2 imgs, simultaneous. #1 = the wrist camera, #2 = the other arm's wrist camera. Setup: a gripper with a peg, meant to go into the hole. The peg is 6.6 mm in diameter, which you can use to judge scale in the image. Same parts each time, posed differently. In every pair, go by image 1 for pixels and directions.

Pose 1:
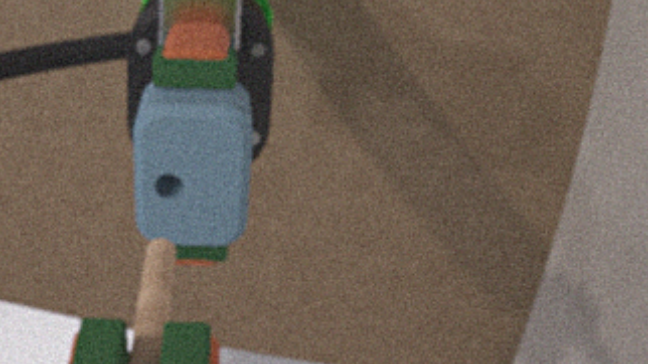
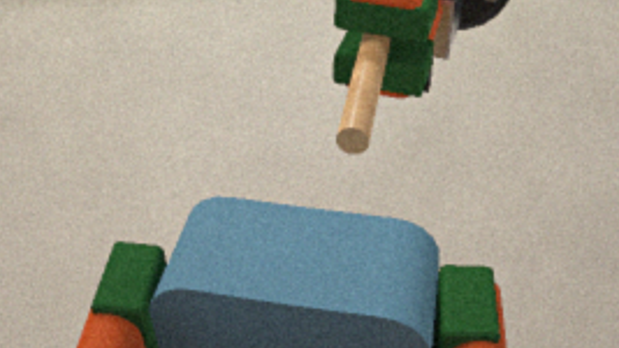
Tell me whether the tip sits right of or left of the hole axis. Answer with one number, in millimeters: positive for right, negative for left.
0
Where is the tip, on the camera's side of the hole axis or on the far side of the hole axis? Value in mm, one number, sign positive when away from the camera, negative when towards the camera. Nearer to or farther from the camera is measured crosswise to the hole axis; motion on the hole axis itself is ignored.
1
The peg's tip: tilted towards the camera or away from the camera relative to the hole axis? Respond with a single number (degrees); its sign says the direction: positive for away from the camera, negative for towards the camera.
0
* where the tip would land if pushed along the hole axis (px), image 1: (169, 190)
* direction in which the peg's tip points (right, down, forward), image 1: [-0.01, -0.47, 0.88]

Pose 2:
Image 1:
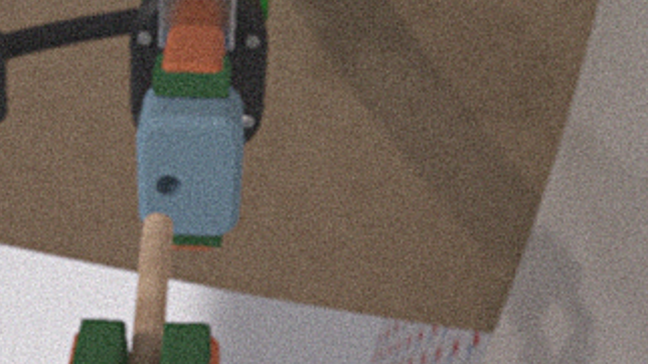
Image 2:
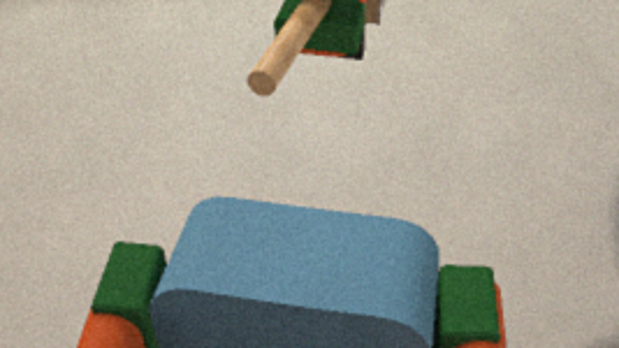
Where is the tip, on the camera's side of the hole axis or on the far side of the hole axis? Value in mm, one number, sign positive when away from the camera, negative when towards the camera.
-21
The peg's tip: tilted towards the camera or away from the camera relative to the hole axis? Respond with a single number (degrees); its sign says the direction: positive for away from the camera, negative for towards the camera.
-7
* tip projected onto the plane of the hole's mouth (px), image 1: (171, 123)
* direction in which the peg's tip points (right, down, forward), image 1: [-0.01, -0.66, 0.75]

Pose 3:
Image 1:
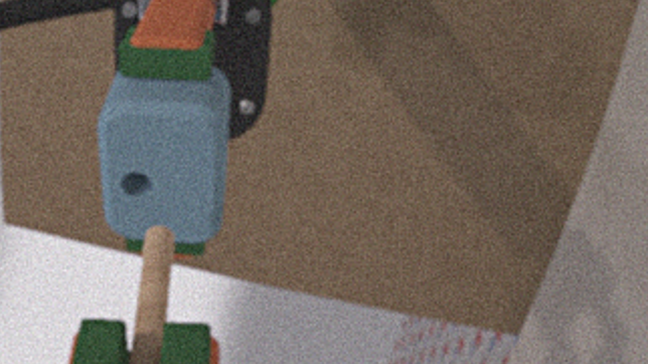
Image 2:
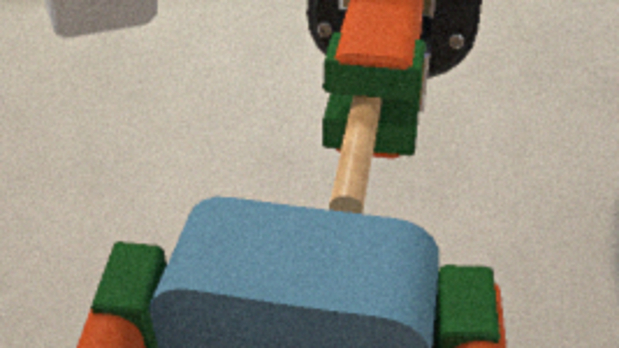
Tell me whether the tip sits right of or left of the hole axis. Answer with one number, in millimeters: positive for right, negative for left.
8
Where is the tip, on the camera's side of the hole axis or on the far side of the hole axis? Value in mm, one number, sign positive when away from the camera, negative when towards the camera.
0
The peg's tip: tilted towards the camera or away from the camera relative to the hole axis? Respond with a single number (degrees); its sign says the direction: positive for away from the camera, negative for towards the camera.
2
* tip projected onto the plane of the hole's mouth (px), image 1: (168, 192)
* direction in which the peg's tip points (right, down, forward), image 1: [-0.01, -0.57, 0.82]

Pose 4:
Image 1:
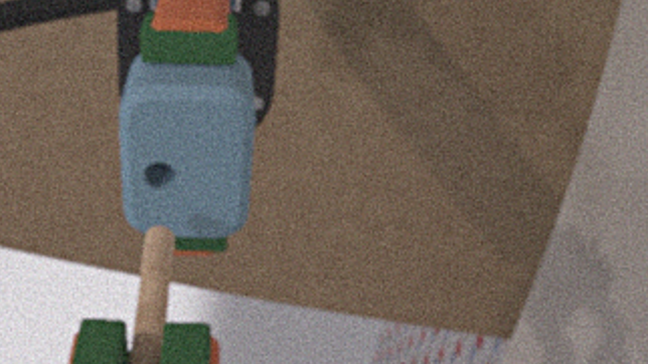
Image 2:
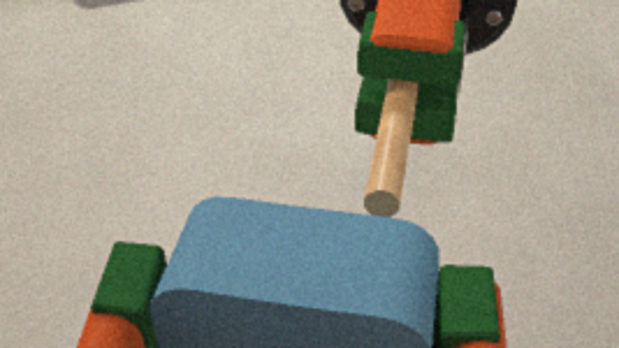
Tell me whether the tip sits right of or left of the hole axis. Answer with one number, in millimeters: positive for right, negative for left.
2
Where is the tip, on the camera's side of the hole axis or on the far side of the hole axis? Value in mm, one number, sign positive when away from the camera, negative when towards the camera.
9
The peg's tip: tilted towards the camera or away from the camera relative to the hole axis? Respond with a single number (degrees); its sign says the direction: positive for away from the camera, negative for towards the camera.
0
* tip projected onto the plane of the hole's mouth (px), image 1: (163, 207)
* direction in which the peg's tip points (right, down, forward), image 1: [-0.01, -0.57, 0.82]

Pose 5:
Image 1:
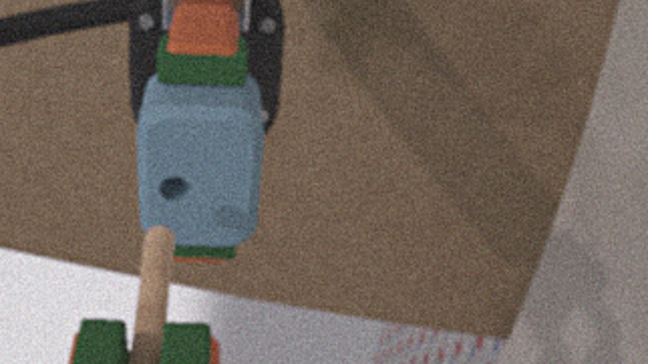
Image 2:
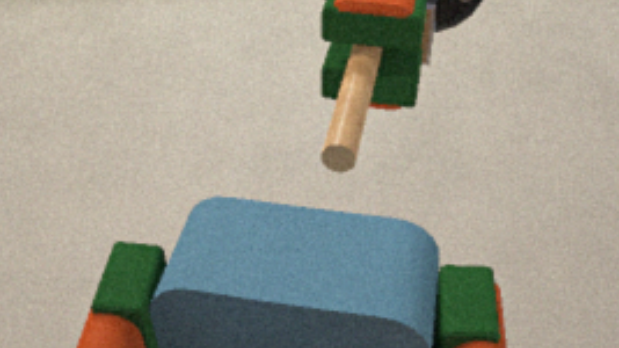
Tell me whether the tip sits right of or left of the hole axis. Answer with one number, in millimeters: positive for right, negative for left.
-2
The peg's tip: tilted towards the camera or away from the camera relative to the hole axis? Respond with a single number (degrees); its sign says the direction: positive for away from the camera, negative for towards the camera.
0
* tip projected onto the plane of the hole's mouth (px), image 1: (166, 188)
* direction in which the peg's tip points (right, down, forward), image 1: [-0.01, -0.57, 0.82]
